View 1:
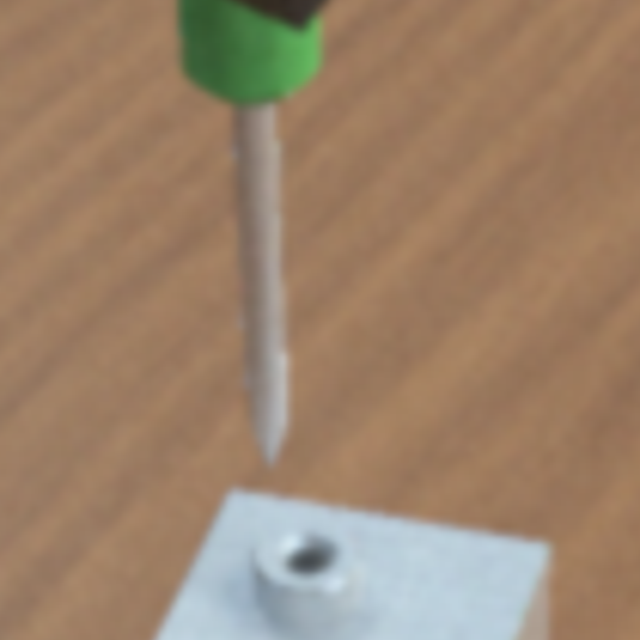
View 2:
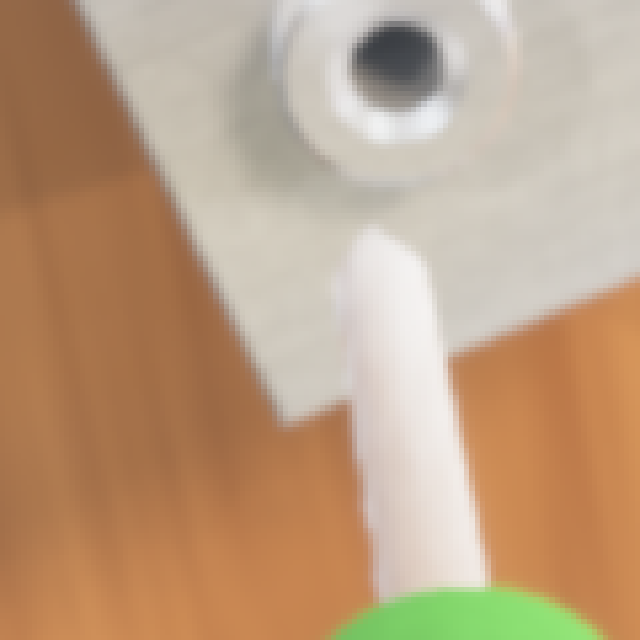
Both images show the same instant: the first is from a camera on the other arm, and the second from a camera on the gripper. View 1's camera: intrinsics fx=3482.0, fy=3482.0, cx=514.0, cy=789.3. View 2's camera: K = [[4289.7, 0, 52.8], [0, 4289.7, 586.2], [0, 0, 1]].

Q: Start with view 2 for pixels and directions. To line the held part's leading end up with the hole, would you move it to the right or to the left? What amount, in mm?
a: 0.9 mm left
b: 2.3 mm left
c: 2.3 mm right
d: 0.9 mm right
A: c
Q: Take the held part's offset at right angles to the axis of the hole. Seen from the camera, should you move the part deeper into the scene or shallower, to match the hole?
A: Shallower
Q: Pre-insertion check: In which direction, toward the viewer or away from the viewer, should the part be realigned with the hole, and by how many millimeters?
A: Toward the viewer, 2.0 mm
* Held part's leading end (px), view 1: (269, 463)
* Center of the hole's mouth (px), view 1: (306, 554)
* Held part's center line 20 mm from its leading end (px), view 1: (260, 280)
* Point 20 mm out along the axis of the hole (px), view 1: (299, 380)
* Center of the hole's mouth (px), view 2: (398, 75)
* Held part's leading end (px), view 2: (370, 233)
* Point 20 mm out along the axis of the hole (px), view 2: (436, 261)
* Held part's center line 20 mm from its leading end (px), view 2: (408, 448)
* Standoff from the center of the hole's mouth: 11.2 mm
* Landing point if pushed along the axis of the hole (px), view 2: (353, 130)
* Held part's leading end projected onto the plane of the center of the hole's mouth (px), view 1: (274, 559)
